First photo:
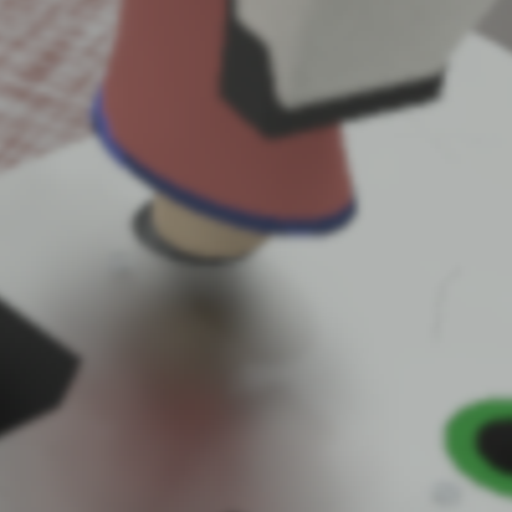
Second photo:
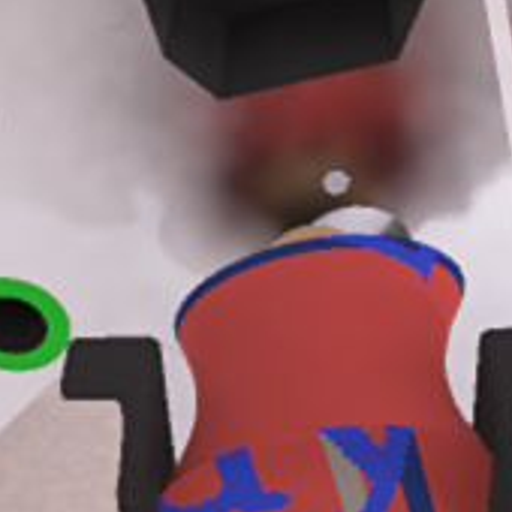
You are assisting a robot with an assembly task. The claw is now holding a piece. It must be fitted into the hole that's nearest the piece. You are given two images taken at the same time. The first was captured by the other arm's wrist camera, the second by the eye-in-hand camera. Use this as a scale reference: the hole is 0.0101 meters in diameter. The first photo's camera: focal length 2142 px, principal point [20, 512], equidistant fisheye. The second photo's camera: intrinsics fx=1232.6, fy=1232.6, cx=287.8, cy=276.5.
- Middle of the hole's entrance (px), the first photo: [197, 227]
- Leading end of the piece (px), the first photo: [216, 220]
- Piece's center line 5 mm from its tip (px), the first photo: [220, 164]
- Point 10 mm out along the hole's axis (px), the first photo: [209, 114]
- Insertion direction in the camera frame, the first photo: [-0.04, 0.75, 0.66]
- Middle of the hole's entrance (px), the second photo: [356, 255]
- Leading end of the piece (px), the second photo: [316, 269]
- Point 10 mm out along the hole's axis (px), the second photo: [361, 328]
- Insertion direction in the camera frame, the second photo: [0.00, -0.61, 0.80]
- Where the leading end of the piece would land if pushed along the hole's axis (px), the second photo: [316, 248]
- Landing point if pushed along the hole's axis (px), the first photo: [212, 254]
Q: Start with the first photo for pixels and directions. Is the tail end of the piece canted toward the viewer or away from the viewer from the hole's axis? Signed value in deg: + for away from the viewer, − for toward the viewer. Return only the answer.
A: -1
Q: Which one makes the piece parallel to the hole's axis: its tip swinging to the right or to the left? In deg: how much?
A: Left, 2 deg
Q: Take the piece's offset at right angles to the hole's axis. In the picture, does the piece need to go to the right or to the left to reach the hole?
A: It needs to go to the left.
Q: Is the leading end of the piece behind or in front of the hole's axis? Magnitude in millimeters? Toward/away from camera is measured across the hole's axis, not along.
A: In front, 3.3 mm
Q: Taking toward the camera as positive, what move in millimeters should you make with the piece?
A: -3.3 mm
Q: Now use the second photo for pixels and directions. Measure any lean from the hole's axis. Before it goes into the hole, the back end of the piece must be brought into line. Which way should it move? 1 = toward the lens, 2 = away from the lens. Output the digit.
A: 2
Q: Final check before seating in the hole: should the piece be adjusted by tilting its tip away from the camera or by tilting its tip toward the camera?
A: It should be adjusted by tilting its tip 2° toward the camera.
